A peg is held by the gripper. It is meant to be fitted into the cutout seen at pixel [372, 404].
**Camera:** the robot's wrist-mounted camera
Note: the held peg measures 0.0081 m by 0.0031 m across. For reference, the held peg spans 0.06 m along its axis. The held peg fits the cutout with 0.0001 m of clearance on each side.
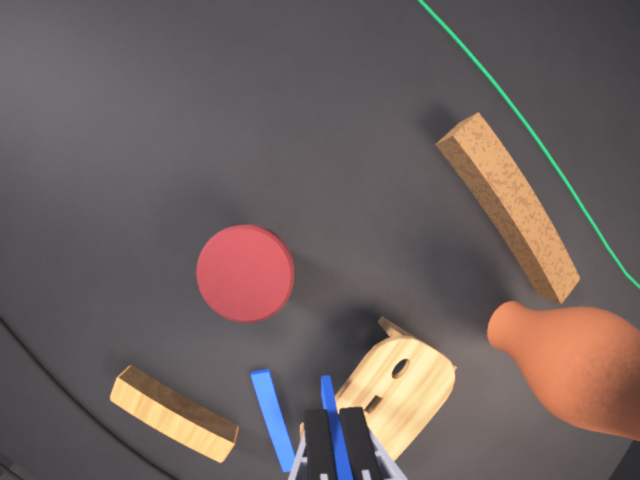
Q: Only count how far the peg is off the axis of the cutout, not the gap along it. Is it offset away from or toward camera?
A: Toward
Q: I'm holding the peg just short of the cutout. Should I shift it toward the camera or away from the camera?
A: I should shift it away from the camera.
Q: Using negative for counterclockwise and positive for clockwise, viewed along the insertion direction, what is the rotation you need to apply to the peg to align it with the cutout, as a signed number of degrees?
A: +34°
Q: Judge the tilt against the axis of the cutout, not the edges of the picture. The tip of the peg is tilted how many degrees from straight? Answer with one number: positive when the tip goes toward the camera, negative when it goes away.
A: +2°
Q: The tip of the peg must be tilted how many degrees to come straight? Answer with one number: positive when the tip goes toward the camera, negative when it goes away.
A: -2°
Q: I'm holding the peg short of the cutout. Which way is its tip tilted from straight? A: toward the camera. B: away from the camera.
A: A
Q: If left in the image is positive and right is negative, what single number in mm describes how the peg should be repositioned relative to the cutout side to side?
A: -14.6 mm
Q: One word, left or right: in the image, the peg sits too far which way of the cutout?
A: left
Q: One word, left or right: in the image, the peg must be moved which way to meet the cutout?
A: right
